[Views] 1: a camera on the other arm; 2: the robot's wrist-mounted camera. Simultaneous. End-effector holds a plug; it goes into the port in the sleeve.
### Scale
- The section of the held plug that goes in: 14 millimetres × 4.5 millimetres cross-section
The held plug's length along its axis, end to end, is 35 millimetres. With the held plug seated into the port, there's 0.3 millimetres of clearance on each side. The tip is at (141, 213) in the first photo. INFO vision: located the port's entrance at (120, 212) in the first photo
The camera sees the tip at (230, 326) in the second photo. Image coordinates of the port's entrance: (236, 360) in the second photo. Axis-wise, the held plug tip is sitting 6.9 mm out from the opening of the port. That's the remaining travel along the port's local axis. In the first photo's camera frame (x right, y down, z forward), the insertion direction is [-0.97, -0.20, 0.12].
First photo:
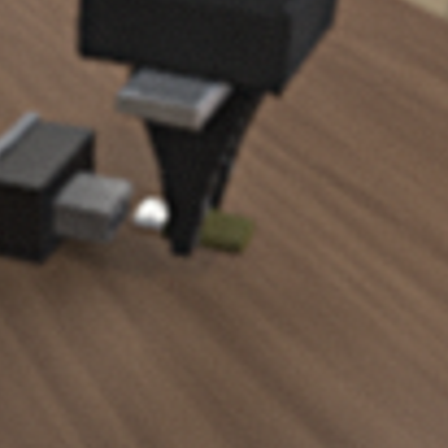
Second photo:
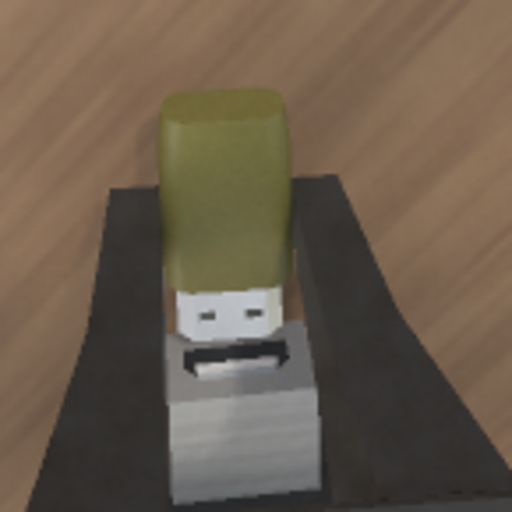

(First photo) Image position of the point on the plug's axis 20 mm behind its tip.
(202, 227)

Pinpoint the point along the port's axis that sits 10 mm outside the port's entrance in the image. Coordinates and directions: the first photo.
(150, 218)

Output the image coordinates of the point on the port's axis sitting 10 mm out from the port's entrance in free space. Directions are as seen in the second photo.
(233, 303)

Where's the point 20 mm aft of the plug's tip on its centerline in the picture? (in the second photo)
(225, 203)

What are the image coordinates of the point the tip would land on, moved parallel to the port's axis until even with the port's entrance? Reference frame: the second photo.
(232, 366)

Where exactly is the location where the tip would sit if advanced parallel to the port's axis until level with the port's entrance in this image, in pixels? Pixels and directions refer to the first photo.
(120, 209)

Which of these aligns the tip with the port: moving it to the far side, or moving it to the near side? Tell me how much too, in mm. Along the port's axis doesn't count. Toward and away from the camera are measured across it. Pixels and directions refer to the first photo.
0.1 mm to the near side

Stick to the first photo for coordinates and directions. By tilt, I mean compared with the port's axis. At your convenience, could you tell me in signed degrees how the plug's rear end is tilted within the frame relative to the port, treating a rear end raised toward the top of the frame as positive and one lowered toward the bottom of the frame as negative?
-2°

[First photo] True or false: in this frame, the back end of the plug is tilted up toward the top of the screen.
False

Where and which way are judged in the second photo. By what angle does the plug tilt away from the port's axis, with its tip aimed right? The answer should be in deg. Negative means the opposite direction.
-1

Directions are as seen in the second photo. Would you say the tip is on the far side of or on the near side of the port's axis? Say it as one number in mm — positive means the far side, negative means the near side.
-0.9

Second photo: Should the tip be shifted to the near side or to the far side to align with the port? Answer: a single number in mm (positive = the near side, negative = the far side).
-0.9
